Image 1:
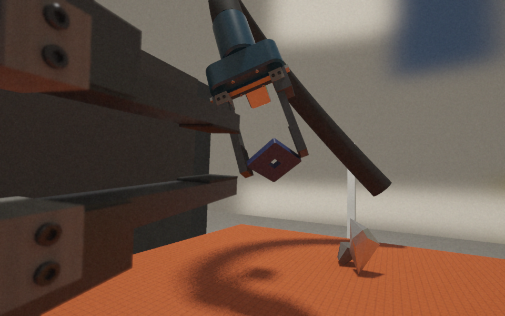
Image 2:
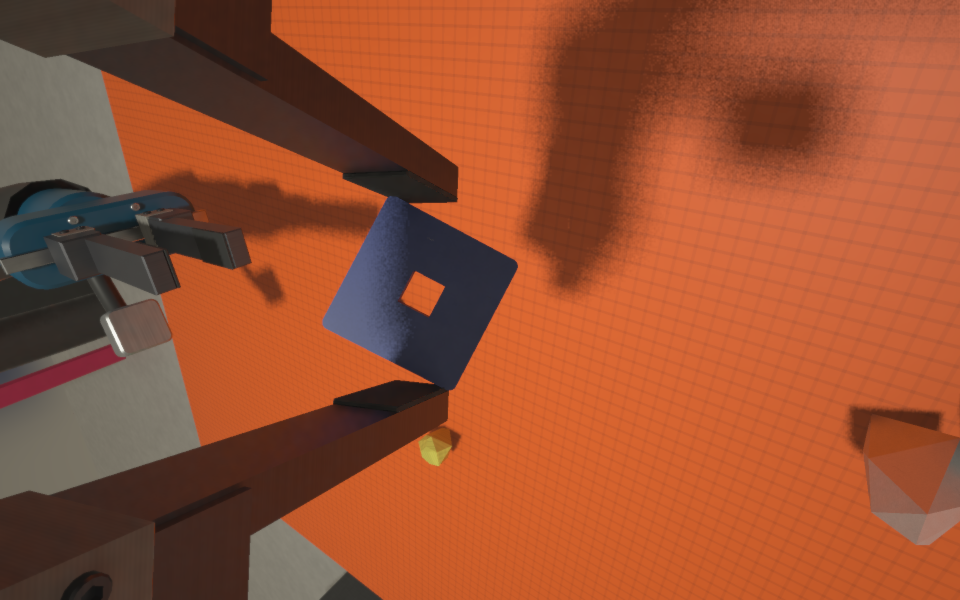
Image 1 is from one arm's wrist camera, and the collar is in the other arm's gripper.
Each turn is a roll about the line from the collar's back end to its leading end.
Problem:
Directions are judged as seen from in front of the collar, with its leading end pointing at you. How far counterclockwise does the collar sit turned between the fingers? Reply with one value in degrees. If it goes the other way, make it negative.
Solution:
+25
